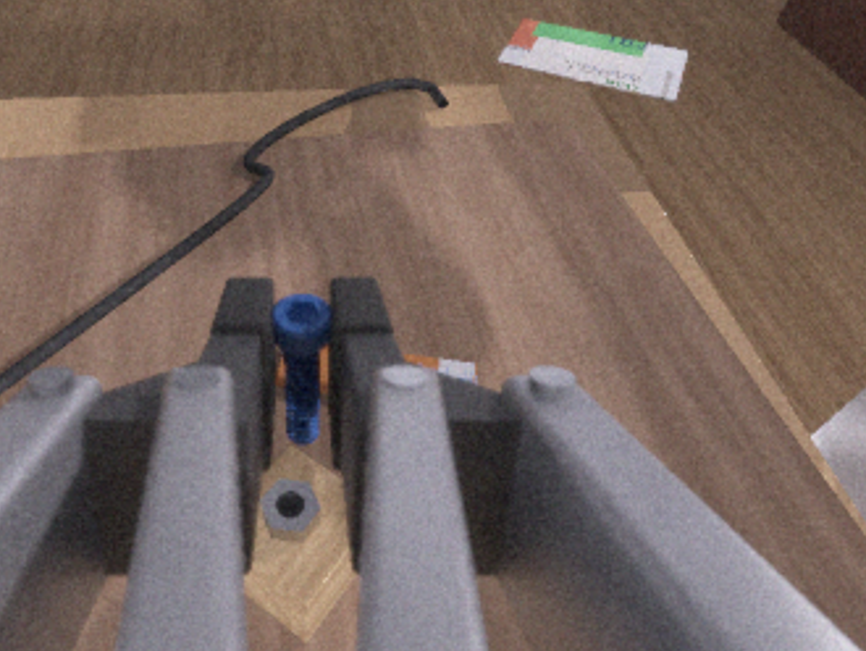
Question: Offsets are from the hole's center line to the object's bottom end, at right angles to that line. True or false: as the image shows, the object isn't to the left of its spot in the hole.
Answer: True
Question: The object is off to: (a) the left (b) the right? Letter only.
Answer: b
